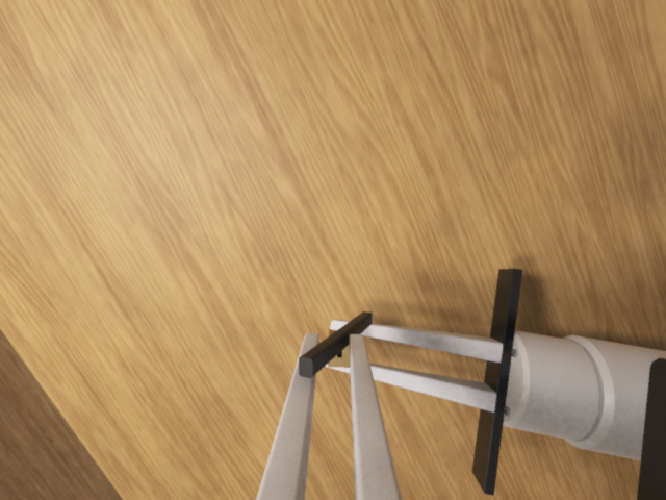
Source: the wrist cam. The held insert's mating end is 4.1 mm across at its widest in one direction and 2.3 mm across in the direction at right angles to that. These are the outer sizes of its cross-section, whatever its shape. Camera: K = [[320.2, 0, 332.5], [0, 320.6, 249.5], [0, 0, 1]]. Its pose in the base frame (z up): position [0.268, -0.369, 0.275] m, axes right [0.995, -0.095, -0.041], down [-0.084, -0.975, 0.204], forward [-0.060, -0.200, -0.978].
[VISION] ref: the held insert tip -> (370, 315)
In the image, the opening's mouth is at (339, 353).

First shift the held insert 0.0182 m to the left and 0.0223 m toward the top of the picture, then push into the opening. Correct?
Not yet. That move goes the wrong way. Tilt the held insert's back end 24° to the right and 7° toward the top of the picture, pivoting on its tip. Shift the held insert 0.0182 m to the left and 0.0223 m toward the bottom of the picture. Then push it straight in.

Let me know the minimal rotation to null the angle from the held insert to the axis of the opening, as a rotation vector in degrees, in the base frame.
[-6, 24, -6]

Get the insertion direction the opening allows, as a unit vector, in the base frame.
[-0.06, -0.27, -0.96]

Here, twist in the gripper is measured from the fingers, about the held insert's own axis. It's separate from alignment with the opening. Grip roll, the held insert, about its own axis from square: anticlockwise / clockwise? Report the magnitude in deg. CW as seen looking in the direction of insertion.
Hard to tell from this view: probably between 26° clockwise and 9° anticlockwise. A closer look or another angle would help.

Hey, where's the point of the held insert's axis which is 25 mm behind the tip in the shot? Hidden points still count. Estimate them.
(355, 327)

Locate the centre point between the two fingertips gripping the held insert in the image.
(334, 338)

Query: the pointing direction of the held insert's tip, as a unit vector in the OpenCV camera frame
[0.41, -0.06, 0.91]

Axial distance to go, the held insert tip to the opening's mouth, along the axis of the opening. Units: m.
Unclear from nearly end-on: roughly 0.0000 to 0.0170 m. A look from the side would settle it.

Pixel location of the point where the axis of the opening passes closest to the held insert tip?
(339, 354)

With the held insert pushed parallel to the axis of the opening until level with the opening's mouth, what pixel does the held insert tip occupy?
(370, 314)

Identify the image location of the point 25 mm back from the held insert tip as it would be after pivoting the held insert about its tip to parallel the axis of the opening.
(376, 321)
